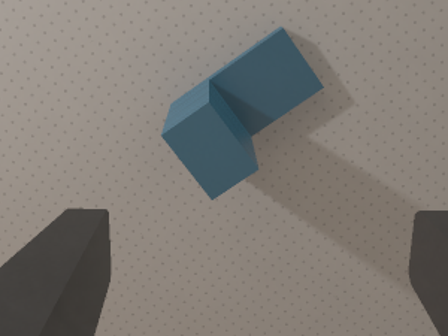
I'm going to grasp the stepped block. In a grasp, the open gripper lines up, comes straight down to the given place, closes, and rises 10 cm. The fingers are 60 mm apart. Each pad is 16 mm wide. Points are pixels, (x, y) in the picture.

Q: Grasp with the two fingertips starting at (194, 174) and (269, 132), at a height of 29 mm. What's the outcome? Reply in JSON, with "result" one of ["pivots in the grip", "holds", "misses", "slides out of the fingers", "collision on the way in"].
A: {"result": "holds"}
